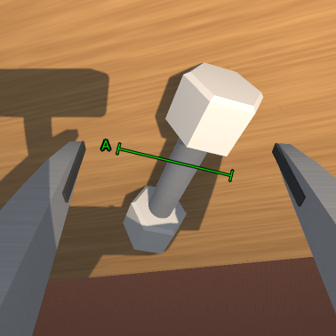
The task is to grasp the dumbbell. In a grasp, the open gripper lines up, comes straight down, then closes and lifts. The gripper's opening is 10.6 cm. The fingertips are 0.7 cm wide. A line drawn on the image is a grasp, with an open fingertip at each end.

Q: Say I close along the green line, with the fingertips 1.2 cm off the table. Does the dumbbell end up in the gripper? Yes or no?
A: Yes
